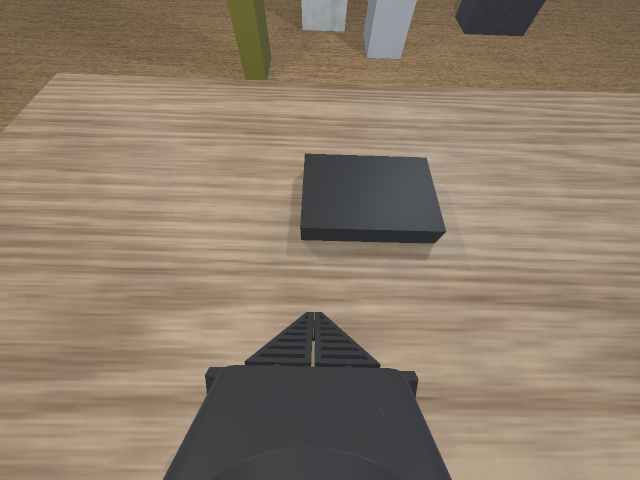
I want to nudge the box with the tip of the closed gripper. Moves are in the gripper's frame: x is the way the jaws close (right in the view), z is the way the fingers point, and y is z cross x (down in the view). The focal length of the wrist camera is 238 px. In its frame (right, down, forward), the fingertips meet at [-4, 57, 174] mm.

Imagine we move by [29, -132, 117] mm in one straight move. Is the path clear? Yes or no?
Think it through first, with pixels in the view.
Path of the gripper's tip: [314, 317] to [345, 148]
Height above the table: 10 mm to 10 mm
After 67 mm, a finger hits the box at [324, 233].
Answer: No
